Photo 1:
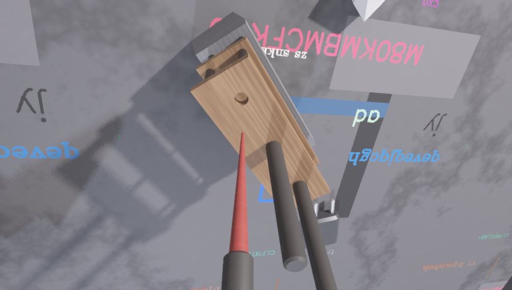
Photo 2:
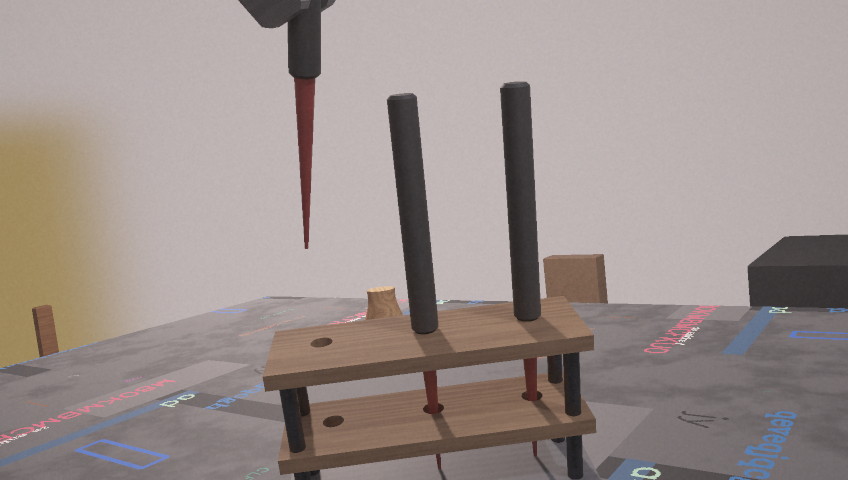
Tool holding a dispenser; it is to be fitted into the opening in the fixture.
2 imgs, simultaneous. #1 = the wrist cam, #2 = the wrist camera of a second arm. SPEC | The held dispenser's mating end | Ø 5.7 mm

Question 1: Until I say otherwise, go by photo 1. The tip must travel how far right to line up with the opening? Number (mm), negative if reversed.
0.1

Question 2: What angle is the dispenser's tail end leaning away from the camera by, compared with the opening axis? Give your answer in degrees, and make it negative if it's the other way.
11

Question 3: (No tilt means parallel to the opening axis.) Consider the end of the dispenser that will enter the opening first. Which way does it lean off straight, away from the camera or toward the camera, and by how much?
Toward the camera, 11°

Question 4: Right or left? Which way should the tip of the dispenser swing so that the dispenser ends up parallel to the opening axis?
Left

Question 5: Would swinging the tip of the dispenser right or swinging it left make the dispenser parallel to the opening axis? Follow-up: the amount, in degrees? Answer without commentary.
3 degrees left

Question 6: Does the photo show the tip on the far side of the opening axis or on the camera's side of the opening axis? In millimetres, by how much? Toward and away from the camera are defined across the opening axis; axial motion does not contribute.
0.2 mm to the camera's side

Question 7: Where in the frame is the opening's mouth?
(241, 99)

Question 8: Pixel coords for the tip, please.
(242, 133)

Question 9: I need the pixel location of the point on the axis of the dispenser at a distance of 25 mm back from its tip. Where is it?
(241, 182)

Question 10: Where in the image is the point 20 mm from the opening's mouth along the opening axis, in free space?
(242, 119)

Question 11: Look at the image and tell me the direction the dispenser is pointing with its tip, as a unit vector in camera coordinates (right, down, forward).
[0.00, -0.72, 0.69]

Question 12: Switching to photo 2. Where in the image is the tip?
(306, 248)

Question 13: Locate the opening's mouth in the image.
(321, 342)

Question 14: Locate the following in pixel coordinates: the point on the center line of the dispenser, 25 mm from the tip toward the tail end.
(305, 169)

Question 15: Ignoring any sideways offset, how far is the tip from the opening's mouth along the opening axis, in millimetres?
31.2 mm

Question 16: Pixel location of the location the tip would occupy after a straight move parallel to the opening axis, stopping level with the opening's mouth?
(320, 342)

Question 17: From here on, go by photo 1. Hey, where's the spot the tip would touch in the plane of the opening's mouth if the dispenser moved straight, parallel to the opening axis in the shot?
(241, 98)

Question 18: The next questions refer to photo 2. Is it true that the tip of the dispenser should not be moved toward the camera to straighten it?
No

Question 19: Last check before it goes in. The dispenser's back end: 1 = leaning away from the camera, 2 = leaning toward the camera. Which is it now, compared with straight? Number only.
2
